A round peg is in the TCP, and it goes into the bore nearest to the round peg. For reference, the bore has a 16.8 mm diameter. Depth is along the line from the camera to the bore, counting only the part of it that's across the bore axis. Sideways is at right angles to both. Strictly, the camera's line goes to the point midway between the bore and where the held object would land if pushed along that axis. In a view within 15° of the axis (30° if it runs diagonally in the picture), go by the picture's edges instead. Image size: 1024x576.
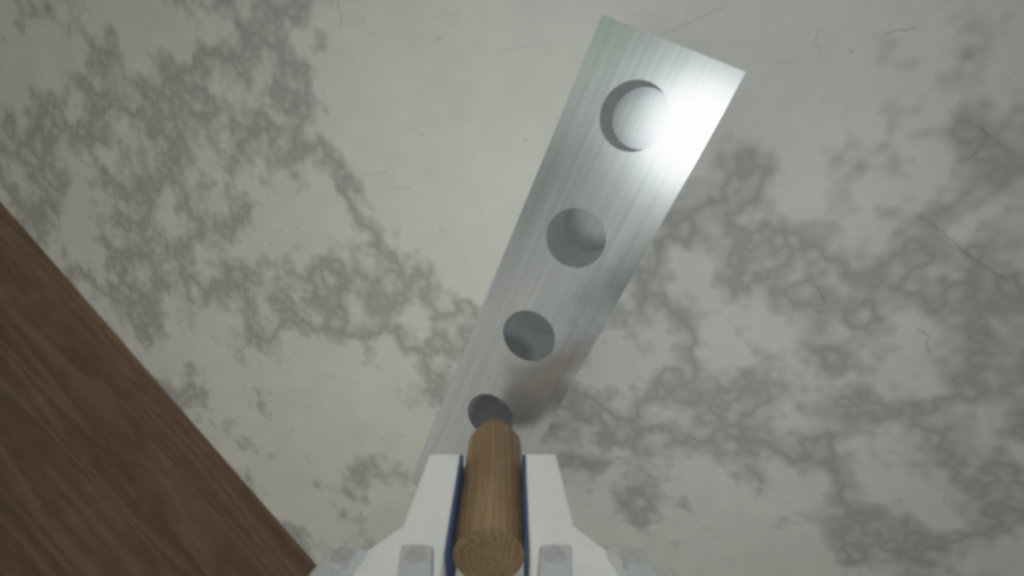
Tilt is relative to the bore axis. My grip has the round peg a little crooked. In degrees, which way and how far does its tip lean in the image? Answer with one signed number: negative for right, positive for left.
17°
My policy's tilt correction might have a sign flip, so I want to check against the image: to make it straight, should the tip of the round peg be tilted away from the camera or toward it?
The tip should be tilted toward the camera.
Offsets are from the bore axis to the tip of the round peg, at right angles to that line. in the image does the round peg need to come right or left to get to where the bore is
left
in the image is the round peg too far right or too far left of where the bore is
too far right
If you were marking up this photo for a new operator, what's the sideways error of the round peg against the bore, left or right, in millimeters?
Right, 3.6 mm
